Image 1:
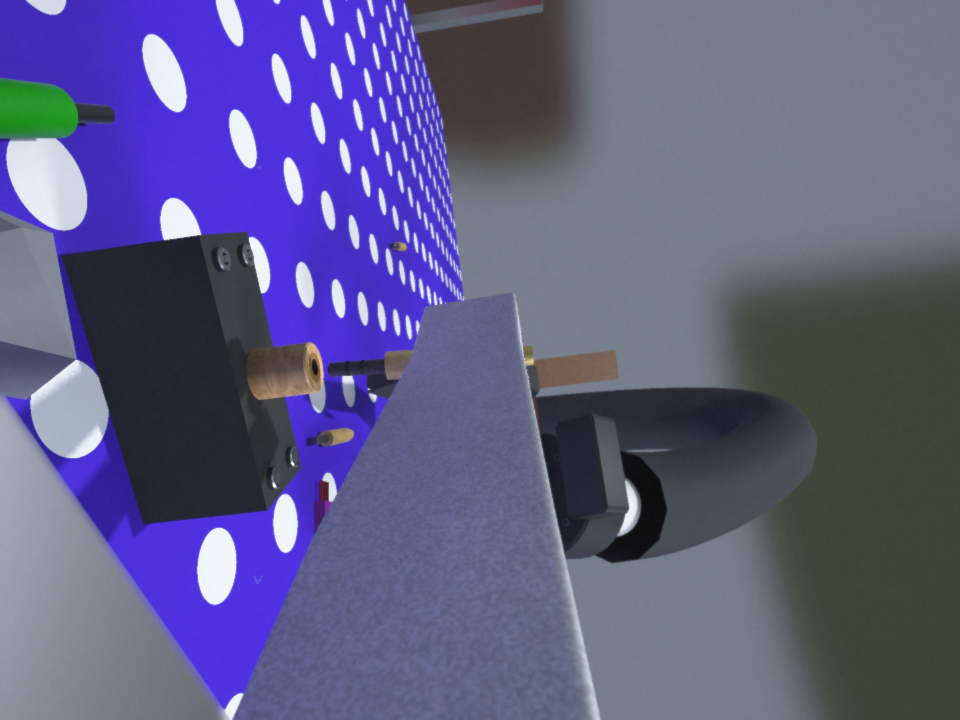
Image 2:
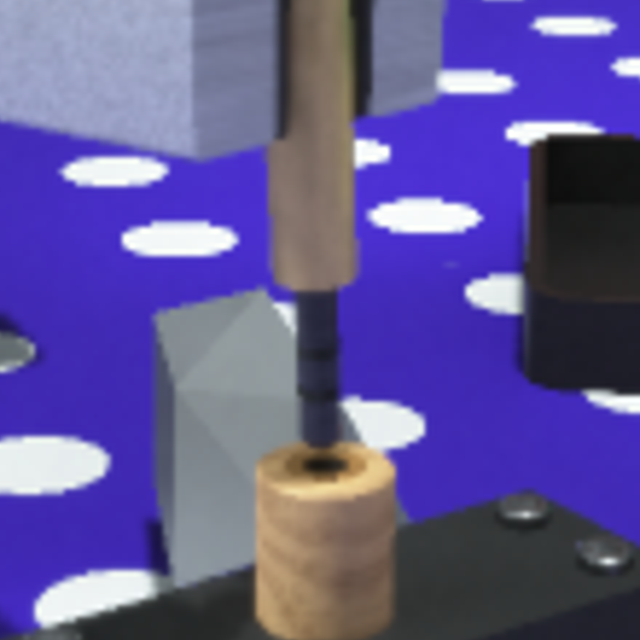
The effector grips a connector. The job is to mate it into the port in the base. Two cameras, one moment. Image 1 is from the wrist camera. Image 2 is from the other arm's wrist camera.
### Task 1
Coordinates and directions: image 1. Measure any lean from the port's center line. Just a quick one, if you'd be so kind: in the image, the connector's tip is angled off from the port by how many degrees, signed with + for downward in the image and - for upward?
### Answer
-3.1°

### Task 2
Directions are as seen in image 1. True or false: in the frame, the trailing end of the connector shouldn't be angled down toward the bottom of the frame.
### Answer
True

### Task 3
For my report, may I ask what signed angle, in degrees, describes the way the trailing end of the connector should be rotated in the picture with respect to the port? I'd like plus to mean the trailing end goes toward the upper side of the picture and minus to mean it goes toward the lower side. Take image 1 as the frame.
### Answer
+3.1°

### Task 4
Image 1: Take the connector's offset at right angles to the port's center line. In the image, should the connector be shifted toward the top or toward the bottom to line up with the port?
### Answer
Toward the top

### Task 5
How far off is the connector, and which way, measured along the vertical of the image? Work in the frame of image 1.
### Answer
1 mm toward the bottom

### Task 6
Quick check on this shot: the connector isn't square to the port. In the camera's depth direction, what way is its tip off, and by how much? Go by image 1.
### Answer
Toward the camera, 1.8°

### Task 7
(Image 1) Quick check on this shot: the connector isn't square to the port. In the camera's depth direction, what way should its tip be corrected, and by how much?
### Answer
Away from the camera, 1.8°

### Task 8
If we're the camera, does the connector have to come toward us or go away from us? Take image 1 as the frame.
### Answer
toward us
